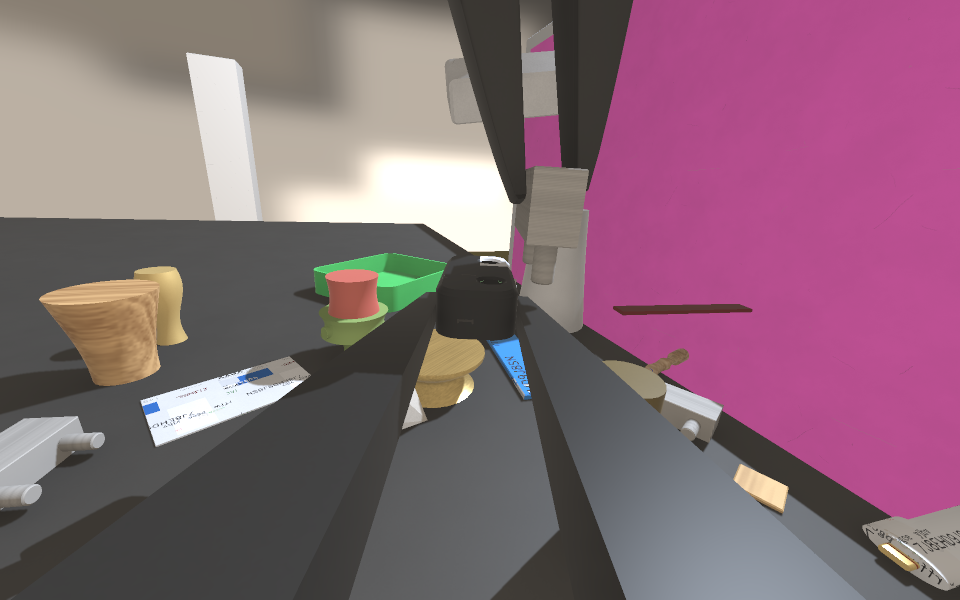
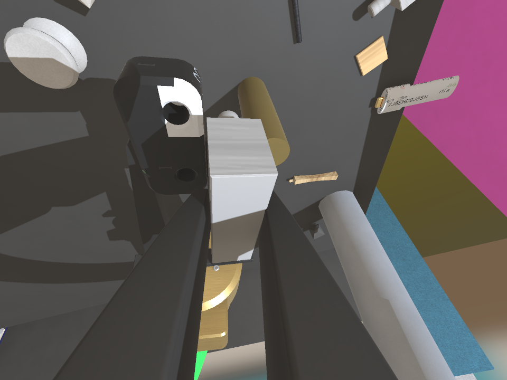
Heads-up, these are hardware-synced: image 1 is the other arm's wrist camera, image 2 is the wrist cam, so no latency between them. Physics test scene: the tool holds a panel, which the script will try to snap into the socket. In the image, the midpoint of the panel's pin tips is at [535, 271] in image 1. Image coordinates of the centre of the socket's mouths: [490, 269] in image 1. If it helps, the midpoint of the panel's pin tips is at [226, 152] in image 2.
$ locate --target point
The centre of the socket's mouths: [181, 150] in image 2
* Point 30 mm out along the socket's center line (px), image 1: [494, 189]
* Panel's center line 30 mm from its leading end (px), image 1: [545, 191]
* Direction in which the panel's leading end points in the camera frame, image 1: [-0.06, 0.95, 0.31]
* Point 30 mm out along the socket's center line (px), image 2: [176, 213]
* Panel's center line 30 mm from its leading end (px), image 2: [234, 211]
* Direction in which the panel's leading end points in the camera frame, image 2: [-0.16, -0.77, 0.61]
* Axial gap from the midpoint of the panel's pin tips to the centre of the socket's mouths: 0 mm
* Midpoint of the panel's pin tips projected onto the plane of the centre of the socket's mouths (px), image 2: [226, 151]
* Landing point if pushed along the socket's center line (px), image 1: [535, 272]
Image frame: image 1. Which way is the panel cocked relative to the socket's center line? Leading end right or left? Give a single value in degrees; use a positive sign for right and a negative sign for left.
-1
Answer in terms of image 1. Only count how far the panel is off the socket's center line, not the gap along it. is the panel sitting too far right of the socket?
yes
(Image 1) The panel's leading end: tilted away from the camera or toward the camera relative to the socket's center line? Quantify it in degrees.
0°
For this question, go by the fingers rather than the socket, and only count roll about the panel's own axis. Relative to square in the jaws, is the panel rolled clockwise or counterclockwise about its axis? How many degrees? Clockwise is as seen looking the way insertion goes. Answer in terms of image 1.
Clockwise, 3°
